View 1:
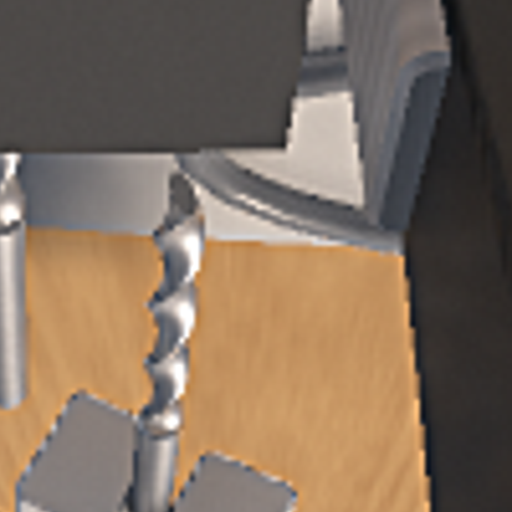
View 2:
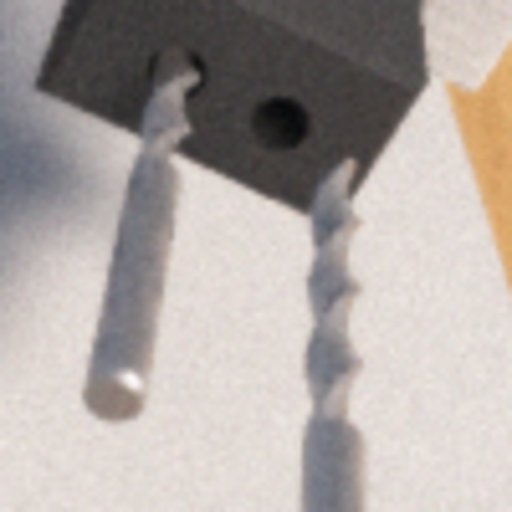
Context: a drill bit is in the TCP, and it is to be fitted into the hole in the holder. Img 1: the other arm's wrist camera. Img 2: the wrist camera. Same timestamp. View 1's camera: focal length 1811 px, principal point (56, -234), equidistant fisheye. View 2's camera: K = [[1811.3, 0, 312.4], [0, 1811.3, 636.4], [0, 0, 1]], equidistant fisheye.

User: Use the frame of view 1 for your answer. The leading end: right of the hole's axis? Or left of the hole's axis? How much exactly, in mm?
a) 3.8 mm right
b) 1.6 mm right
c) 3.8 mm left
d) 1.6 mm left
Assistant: a
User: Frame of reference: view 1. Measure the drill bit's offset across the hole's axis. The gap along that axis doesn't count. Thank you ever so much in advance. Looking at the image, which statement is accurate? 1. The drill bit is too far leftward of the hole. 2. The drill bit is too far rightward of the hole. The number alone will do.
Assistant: 2
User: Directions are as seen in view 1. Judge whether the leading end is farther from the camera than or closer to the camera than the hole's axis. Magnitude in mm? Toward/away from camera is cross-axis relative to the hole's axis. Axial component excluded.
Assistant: 2.8 mm closer
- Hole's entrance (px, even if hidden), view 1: (136, 51)
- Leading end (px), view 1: (182, 193)
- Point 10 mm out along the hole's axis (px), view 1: (131, 140)
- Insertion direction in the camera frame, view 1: [0.00, -0.73, -0.68]
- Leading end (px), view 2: (336, 177)
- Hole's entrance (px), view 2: (280, 123)
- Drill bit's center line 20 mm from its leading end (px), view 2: (335, 312)
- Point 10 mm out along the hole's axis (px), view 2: (276, 178)
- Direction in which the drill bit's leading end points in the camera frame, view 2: [0.01, -0.66, 0.75]
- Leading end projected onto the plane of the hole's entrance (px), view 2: (337, 111)
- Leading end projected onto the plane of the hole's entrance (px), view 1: (192, 90)
